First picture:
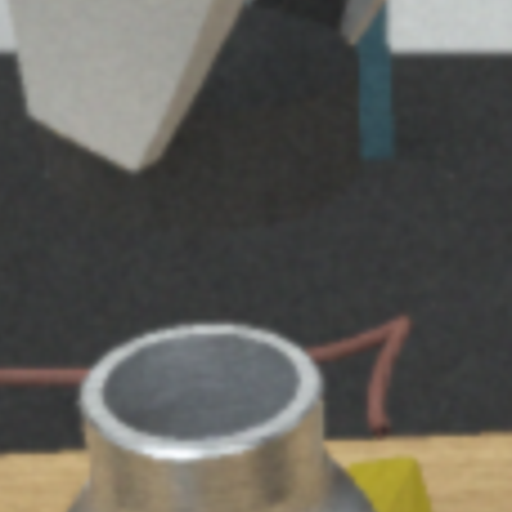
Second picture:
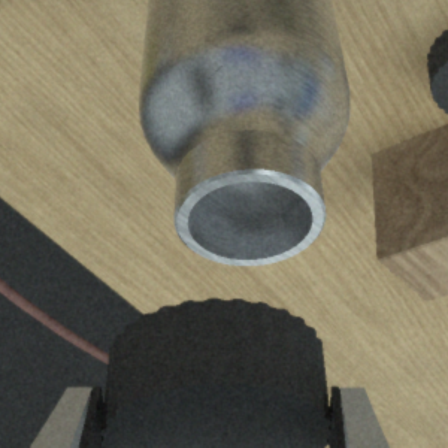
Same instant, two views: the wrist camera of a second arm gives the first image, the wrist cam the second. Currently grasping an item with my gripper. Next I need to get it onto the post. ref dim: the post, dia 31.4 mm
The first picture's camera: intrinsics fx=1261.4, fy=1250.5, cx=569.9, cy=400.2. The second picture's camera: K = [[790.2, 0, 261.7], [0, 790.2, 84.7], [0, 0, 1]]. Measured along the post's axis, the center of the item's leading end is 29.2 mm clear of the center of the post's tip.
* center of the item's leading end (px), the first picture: (207, 164)
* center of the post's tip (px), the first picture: (202, 383)
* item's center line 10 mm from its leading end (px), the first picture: (201, 88)
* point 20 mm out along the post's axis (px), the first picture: (189, 253)
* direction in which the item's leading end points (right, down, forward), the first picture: [-0.08, 0.82, 0.57]
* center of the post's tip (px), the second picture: (250, 222)
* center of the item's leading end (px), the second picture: (217, 357)
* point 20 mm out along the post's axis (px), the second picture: (254, 308)
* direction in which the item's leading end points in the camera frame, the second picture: [-0.05, -0.67, 0.74]
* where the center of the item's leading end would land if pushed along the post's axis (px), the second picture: (216, 226)
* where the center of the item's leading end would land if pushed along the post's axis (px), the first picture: (224, 356)
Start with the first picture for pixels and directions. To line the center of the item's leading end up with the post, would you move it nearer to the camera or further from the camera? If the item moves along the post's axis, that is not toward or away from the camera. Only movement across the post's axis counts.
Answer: nearer
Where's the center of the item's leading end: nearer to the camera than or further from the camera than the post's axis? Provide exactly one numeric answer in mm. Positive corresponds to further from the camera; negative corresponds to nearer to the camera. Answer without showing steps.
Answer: 6.3
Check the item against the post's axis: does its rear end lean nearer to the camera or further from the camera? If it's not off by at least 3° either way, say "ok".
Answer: ok
